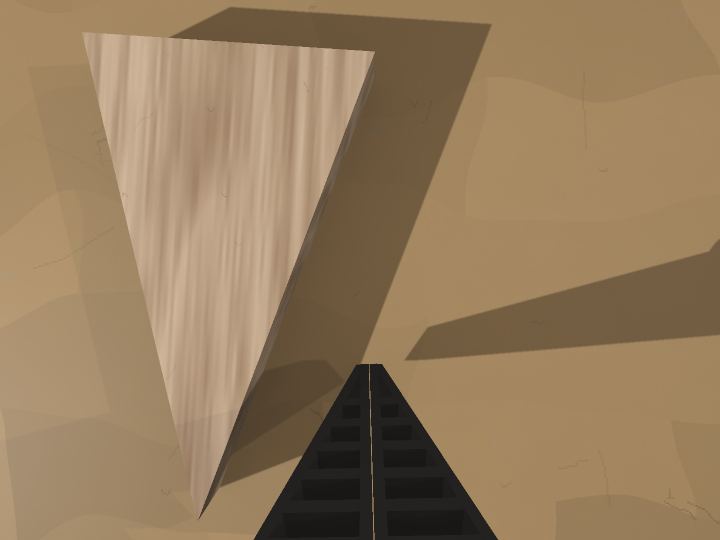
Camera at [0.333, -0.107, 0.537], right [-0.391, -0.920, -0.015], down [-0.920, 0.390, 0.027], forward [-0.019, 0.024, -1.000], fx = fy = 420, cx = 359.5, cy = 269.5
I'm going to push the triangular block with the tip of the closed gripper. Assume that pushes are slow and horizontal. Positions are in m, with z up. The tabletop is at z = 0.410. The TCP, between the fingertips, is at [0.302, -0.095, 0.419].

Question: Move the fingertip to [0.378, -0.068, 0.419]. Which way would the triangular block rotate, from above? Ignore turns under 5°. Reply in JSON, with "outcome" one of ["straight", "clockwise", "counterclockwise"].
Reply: {"outcome": "clockwise"}

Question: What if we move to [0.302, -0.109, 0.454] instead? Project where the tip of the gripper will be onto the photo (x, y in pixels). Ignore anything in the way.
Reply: [436, 397]
